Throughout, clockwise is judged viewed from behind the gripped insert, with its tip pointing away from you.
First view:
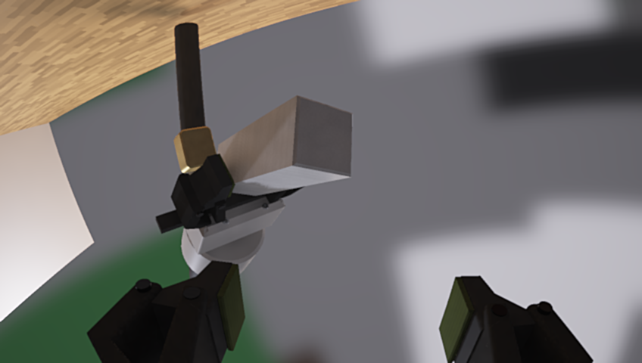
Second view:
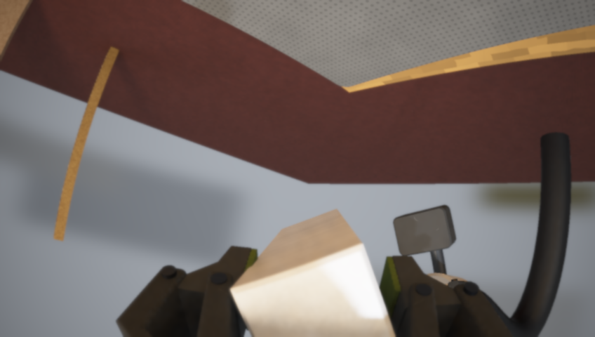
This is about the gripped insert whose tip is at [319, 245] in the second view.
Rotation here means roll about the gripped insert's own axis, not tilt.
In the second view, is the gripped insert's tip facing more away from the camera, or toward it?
away

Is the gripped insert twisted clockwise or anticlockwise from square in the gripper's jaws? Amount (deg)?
anticlockwise, 24°

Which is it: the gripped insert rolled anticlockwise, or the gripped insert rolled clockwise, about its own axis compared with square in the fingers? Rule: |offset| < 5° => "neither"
anticlockwise
